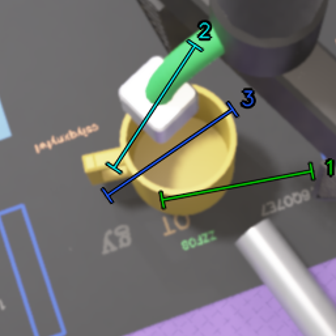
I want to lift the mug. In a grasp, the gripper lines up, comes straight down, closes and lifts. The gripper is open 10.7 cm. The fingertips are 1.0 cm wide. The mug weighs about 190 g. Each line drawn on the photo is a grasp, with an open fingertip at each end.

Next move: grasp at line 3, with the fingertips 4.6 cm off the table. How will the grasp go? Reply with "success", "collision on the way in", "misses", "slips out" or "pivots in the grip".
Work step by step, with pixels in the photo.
Open fingertips: [107, 195] and [232, 109]
Way in: clear.
The fingers overlap it by 3.1 cm from their tips.
Width at the pads: 7.7 cm
Once gripped, the pads press on it head-on.
Weight: about 190 g
Center of mass: [172, 155], 0.3 cm horizontally from the middle of where it's gripped
The pads can hold that.
Answer: success
